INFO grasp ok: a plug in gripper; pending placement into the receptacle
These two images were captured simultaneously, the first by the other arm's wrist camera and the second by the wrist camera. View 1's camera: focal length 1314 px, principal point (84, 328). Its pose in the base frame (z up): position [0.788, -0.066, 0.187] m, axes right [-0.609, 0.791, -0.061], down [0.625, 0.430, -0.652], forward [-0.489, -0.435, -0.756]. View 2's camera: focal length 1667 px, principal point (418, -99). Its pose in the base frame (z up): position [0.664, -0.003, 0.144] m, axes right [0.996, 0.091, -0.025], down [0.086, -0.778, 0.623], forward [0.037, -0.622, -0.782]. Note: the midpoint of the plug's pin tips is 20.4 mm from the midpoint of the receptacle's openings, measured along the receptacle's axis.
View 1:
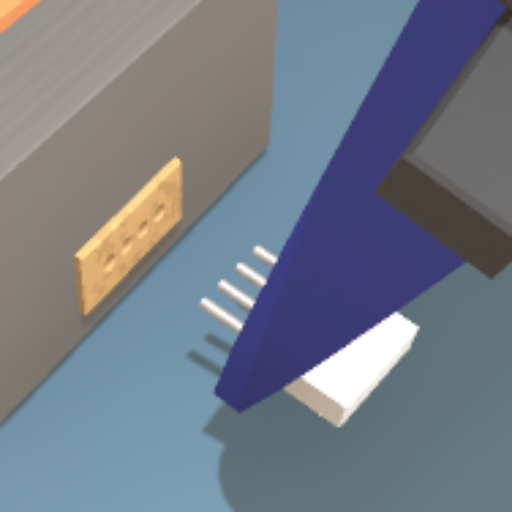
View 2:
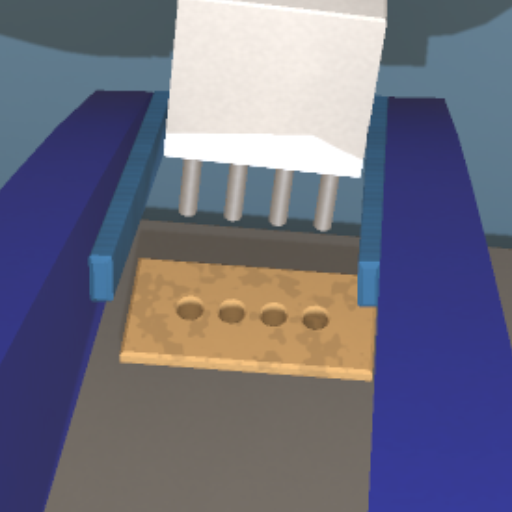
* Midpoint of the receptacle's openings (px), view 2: (252, 312)
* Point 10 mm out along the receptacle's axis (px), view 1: (180, 260)
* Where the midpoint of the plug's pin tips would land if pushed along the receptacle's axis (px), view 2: (250, 328)
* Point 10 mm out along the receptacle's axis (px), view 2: (255, 260)
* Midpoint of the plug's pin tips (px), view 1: (229, 275)
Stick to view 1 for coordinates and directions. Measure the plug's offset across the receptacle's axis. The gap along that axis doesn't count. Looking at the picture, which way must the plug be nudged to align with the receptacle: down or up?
Down
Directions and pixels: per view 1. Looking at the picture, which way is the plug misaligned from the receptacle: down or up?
Up
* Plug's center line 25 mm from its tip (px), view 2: (279, 38)
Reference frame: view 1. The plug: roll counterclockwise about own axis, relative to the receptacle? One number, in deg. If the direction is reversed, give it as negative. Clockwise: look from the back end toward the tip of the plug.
1
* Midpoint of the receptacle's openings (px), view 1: (134, 237)
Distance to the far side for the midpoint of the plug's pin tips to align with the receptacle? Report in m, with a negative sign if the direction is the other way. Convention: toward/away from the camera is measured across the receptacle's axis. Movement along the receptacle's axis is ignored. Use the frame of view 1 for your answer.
0.0018
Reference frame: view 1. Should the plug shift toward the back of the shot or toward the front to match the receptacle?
Toward the back
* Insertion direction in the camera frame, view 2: [-0.09, 0.78, 0.62]
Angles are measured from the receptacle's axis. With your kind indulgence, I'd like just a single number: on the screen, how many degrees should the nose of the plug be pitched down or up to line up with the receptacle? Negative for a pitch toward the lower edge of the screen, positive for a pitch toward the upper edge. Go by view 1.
-8°
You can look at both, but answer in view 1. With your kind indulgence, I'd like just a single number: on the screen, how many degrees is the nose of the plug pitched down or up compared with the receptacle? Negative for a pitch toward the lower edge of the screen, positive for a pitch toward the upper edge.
+8°
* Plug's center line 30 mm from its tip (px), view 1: (374, 373)
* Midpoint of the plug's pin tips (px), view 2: (255, 217)
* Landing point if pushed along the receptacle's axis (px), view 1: (134, 228)
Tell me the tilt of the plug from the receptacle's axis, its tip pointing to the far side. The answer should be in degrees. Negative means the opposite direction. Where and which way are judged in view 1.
-4
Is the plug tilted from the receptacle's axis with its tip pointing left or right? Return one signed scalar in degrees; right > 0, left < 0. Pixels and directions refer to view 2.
-4
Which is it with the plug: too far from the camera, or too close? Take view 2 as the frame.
Too close to the camera, 2.4 mm.
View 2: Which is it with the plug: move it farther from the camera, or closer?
Move it farther from the camera, 2.4 mm.
